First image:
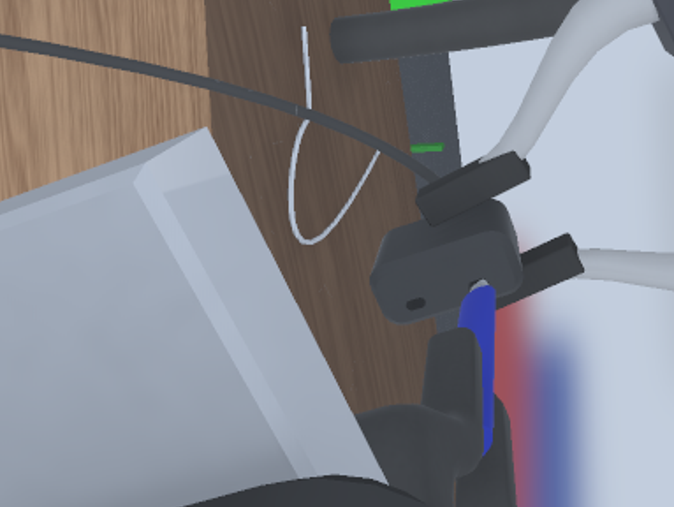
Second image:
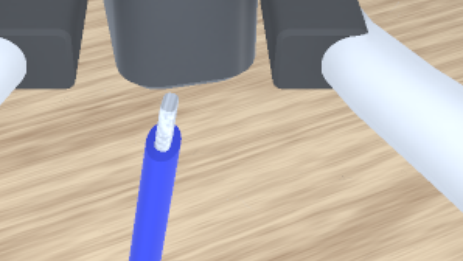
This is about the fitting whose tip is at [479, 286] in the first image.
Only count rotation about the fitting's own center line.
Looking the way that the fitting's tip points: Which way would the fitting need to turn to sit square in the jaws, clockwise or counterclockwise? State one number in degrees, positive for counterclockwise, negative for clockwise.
-21

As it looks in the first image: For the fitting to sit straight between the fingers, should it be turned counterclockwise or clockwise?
clockwise
